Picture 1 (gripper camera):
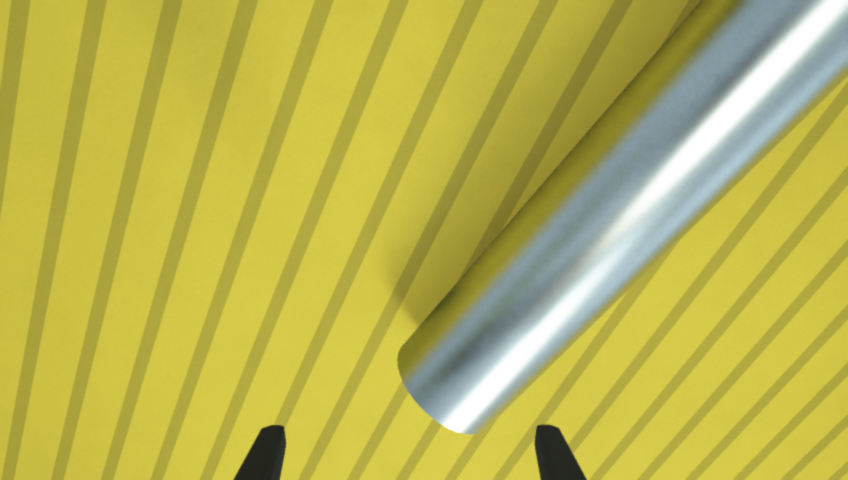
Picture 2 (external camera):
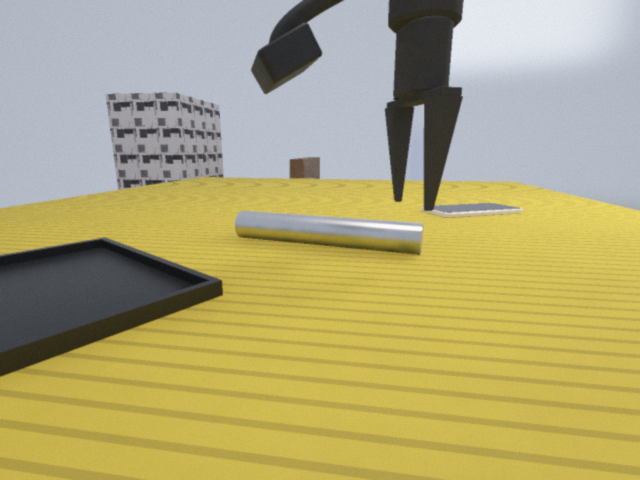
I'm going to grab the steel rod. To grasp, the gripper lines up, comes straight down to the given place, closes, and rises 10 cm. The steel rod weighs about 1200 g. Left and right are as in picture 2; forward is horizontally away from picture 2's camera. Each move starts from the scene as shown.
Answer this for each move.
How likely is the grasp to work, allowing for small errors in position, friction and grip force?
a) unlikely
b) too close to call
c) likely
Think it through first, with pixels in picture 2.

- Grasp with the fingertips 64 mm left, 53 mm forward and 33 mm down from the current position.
Open fingertips: (332, 223) and (346, 234)
Their height above the table: 17 mm
Way in: a finger hits the steel rod at (349, 225).
Answer: a

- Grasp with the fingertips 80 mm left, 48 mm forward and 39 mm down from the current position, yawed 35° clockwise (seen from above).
Open fingertips: (314, 239) and (332, 229)
Their height above the table: 12 mm
Way in: clear.
The fingers overlap it by 19 mm from their tips.
Width at the pads: 31 mm
Once gripped, the pads press on it head-on.
Weight: about 1200 g
Center of mass: (324, 231), 1 mm horizontally from the middle of where it's gripped
The pads can hold that.
Answer: c
